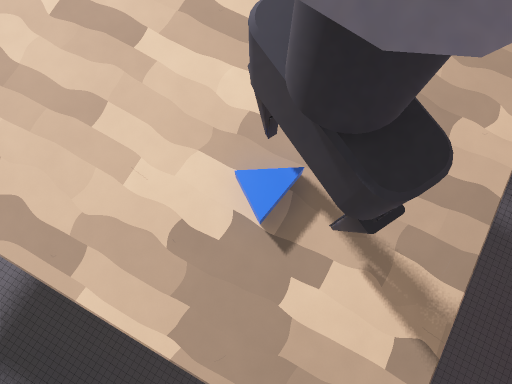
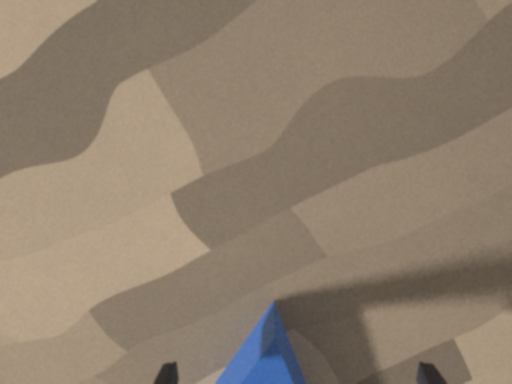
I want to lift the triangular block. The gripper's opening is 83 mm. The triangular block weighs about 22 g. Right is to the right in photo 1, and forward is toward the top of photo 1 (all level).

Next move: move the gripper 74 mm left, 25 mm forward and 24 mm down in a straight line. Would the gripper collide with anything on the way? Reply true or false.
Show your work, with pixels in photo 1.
Path of the gripper's tip: (302, 178) to (211, 158)
Height above the table: 27 mm to 3 mm
After 49 mm, a finger hits the triangular block at (269, 209).
Answer: true
